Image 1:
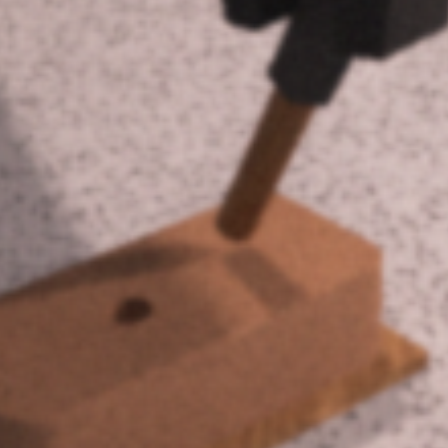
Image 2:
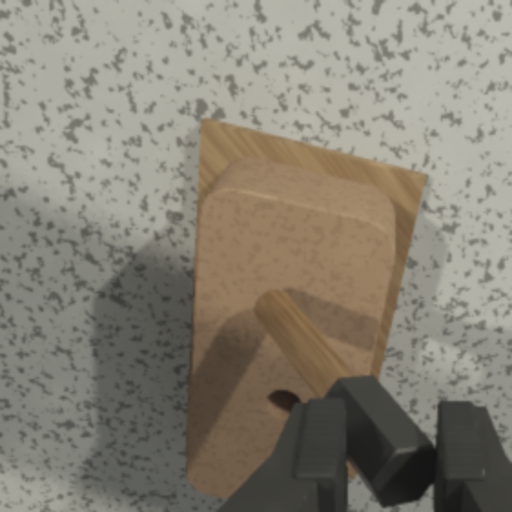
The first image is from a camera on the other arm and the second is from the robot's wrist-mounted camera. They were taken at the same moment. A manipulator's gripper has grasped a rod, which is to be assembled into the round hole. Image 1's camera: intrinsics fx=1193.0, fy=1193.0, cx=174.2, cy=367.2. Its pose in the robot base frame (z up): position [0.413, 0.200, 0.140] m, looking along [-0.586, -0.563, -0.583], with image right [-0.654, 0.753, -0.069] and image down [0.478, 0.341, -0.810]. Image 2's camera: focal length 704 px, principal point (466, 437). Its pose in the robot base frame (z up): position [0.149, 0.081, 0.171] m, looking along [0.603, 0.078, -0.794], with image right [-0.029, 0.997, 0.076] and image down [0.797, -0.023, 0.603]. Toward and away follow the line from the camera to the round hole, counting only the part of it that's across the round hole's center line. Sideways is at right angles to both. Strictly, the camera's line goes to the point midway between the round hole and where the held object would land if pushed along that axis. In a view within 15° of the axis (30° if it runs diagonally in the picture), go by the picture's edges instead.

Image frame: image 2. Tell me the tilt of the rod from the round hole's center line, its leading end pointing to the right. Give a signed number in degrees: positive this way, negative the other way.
-27.2
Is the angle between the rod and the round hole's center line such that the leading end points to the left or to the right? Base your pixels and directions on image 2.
Left
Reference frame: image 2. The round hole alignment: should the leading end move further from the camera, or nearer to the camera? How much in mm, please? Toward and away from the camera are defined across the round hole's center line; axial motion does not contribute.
Further, 32 mm
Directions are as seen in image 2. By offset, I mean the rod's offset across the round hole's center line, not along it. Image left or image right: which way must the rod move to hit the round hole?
Image right
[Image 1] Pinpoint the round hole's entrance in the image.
(129, 310)
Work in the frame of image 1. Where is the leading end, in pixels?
(234, 225)
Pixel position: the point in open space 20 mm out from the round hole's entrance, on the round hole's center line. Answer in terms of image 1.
(120, 228)
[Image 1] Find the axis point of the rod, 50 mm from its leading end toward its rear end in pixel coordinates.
(311, 62)
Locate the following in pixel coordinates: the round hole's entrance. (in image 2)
(283, 404)
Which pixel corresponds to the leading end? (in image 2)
(273, 307)
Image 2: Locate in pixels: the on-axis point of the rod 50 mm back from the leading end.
(360, 416)
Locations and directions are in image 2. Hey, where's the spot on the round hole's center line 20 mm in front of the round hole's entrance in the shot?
(274, 447)
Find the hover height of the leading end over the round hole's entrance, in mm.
6 mm
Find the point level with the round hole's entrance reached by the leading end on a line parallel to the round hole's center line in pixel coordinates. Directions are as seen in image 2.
(276, 297)
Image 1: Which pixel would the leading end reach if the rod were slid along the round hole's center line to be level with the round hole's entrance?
(235, 248)
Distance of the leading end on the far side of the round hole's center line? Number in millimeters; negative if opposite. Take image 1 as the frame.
23
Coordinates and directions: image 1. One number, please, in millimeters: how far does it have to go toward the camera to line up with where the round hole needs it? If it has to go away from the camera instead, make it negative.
+23 mm
